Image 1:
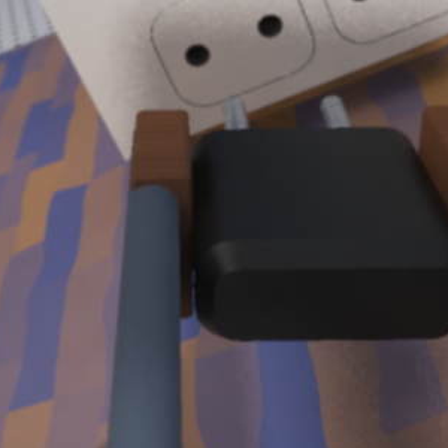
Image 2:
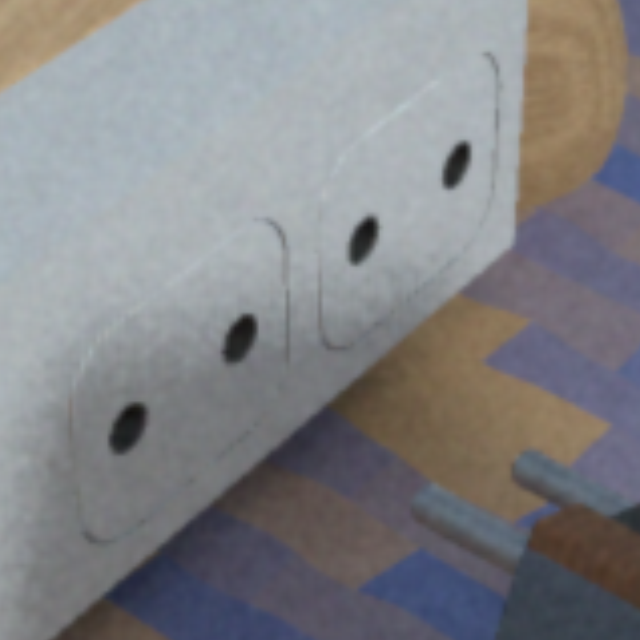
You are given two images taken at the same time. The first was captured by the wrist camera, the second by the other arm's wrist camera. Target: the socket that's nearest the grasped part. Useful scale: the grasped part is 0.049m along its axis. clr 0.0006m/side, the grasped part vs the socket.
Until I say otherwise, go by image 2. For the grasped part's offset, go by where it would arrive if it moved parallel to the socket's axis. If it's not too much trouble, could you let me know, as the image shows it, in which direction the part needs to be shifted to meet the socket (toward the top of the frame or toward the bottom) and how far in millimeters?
Toward the bottom of the frame, 4.5 mm
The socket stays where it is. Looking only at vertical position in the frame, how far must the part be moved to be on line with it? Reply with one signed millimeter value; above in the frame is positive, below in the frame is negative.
-4.5 mm
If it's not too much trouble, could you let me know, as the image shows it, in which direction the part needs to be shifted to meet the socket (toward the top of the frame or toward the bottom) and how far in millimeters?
Toward the bottom of the frame, 4.5 mm
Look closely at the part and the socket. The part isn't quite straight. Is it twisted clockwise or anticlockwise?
clockwise
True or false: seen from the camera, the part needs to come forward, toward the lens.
True
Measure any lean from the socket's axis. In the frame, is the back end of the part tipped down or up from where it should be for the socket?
down
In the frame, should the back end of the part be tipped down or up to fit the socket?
up
